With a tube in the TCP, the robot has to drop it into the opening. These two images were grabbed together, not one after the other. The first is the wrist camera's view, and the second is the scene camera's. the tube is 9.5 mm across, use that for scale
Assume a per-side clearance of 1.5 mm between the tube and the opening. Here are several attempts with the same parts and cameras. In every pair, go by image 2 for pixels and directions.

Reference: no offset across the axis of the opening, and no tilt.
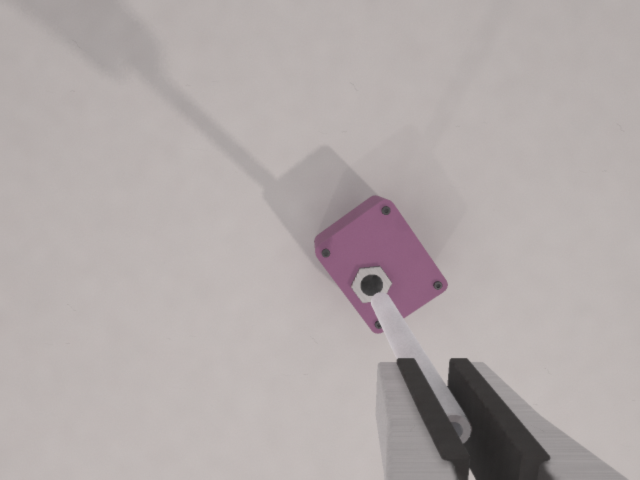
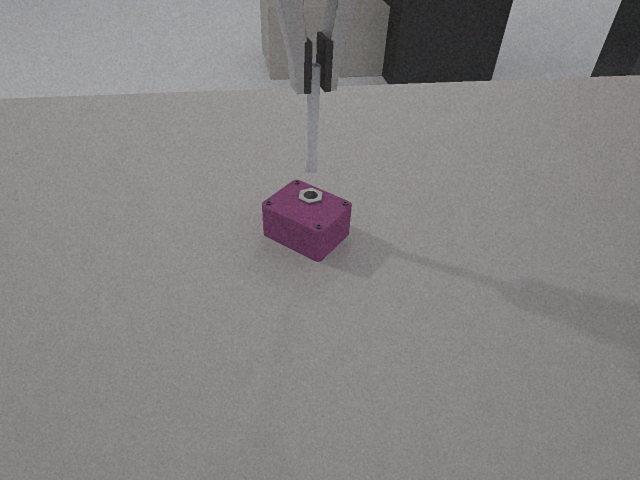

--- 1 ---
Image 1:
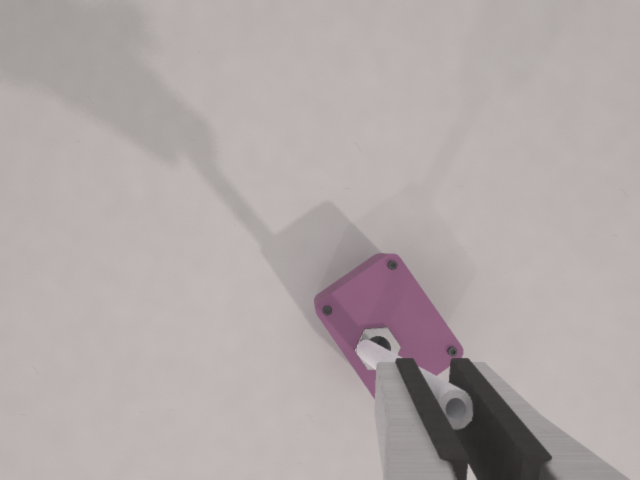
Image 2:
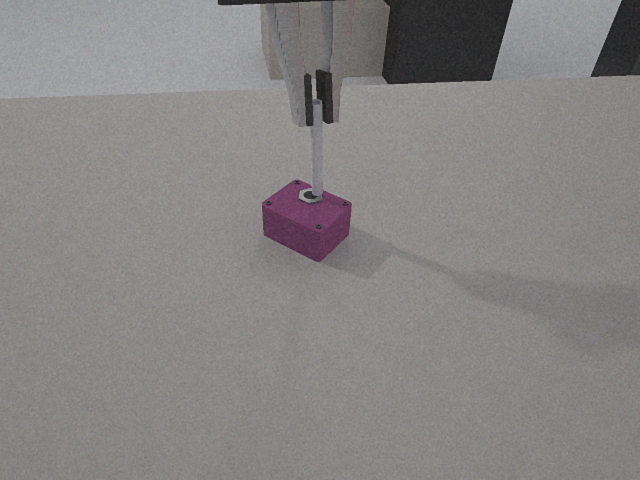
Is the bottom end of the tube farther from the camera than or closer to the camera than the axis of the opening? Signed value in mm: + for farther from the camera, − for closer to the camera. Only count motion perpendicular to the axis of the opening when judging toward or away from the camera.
+2.1

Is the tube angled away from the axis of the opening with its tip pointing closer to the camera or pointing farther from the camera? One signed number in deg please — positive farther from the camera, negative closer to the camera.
+7

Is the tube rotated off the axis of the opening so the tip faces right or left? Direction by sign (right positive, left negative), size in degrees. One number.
+2

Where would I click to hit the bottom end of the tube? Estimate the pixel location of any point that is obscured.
x=317, y=192

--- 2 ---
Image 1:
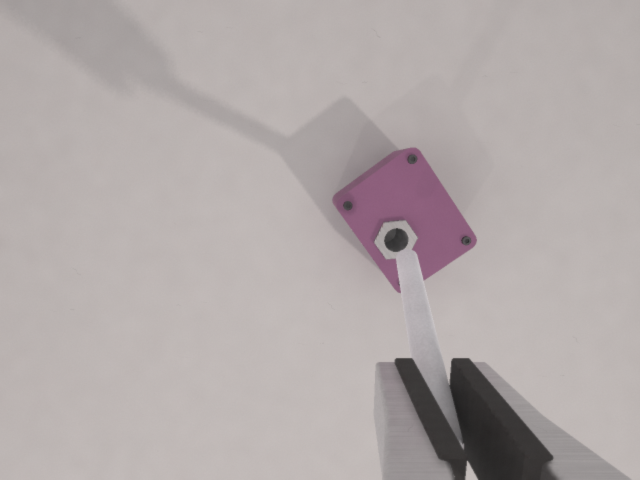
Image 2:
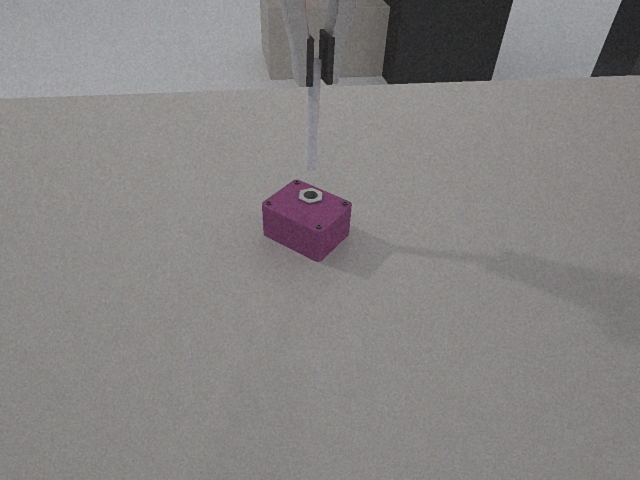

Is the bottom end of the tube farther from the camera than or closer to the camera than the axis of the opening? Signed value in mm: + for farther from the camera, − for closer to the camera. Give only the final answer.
+3.7

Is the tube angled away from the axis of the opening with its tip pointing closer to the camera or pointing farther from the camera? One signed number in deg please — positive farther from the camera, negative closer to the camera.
-20

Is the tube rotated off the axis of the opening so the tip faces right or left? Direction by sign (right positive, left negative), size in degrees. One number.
-1

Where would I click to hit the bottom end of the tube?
x=310, y=169
